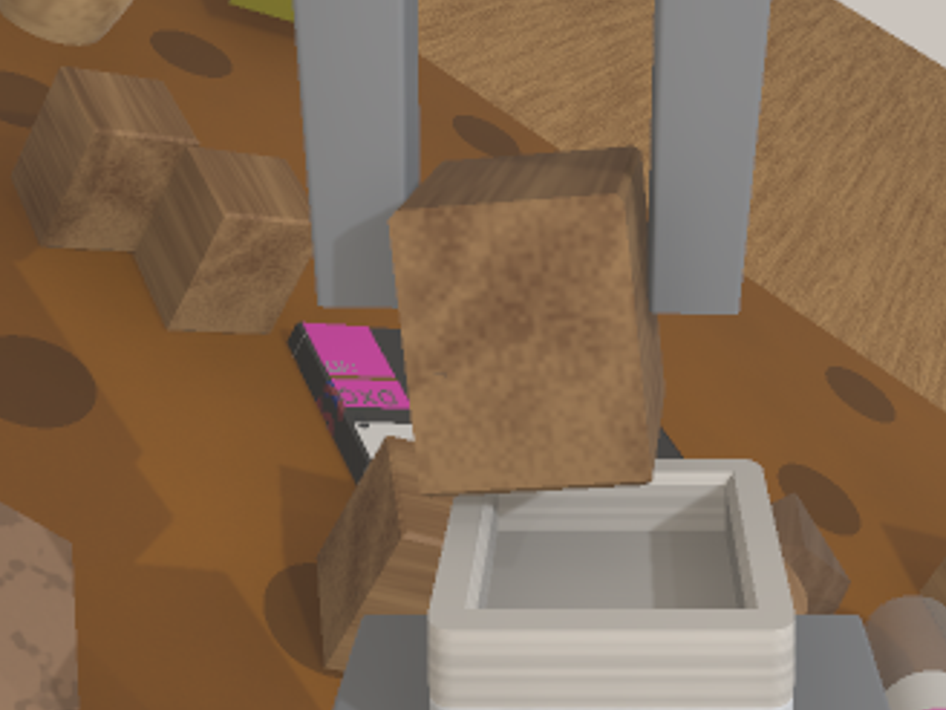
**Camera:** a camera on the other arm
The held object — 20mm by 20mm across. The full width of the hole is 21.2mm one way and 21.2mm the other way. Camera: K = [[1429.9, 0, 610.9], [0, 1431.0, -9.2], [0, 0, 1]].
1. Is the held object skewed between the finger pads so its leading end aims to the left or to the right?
Right
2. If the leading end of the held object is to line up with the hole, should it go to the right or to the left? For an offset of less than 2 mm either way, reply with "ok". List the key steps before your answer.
Leading end at x=551, y=445, hole at x=611, y=534
Gap along the axis ≈ 3.5 mm
Pushed straight in, it lands at x=551, y=481
Its miss has a component of 59.4 px to the left
Scale that way ≈ 11.27 px/mm
Offset = 59.4 / 11.27 = 5.3 mm
So: Right
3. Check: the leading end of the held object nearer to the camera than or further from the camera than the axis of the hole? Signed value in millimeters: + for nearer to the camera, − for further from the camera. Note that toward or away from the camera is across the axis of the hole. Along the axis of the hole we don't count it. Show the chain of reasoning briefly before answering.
Leading end at x=551, y=445, hole at x=611, y=534
Gap along the axis ≈ 3.5 mm
Pushed straight in, it lands at x=551, y=481
Its miss has a component of 53.7 px further from the camera
Scale that way ≈ 5.55 px/mm
Offset = 53.7 / 5.55 = 9.7 mm
So: -9.7
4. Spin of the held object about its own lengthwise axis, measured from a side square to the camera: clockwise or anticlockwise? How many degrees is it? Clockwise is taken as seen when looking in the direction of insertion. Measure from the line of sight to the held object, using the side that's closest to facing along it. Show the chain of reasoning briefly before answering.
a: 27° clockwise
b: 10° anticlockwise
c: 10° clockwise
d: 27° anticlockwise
Across its leading end, its midline runs from x=451, y=451 to x=652, y=439
Square to the camera, that would run from x=449, y=458 to x=652, y=432
So it's rolled about 10° clockwise
So: c
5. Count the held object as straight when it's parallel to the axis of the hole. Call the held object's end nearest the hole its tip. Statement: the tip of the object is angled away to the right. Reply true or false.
true
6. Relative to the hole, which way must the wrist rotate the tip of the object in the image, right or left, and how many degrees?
Left, 6 degrees
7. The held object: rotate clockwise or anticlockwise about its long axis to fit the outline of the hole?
Anticlockwise
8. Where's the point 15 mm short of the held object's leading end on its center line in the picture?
x=534, y=286
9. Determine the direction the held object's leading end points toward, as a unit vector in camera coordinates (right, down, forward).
[0.10, 0.99, 0.10]
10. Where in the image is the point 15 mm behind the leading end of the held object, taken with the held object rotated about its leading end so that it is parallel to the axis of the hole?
x=550, y=287
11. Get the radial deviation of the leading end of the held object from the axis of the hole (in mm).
11.0 mm
